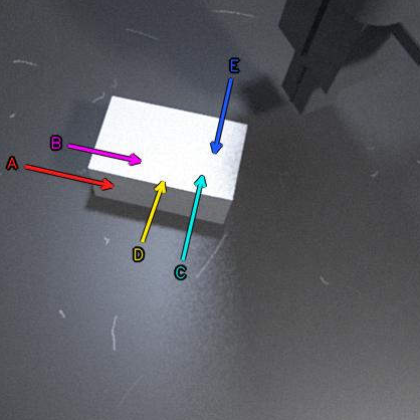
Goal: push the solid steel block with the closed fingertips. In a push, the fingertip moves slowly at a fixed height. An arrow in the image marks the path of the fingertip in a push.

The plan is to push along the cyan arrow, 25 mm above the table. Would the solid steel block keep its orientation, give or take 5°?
No
